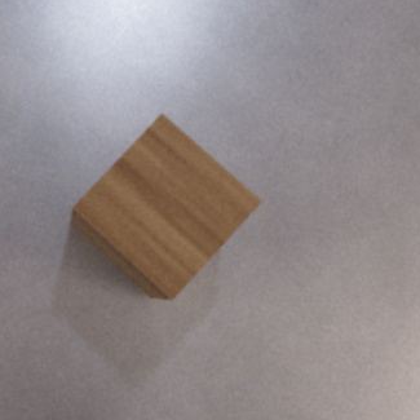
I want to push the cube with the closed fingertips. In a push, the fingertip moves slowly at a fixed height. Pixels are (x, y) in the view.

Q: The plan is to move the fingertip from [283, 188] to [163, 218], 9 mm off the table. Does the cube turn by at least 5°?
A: Yes
